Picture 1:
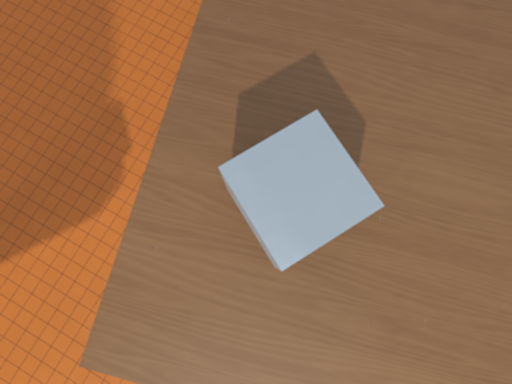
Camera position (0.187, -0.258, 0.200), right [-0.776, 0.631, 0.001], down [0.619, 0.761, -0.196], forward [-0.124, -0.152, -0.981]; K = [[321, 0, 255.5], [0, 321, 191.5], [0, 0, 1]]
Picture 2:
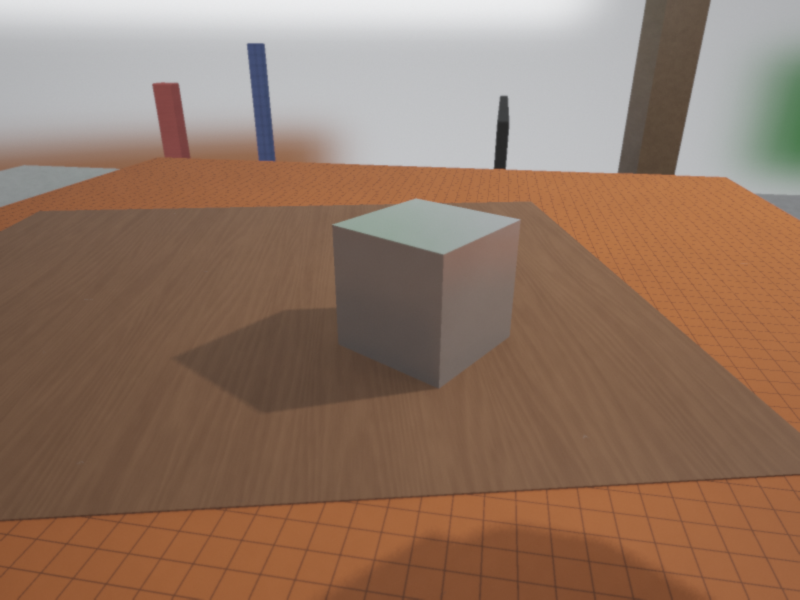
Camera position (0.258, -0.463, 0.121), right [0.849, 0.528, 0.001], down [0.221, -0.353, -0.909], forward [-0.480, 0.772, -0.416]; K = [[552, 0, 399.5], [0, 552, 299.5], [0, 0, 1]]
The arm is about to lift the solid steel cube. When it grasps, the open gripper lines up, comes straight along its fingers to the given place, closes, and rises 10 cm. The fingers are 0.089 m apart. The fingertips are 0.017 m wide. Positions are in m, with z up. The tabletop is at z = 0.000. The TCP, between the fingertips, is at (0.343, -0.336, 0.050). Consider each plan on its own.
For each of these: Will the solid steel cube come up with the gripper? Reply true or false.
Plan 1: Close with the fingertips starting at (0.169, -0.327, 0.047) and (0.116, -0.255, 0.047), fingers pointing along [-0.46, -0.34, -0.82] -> false
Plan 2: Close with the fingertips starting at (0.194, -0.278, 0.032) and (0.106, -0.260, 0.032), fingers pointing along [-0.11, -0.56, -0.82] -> true
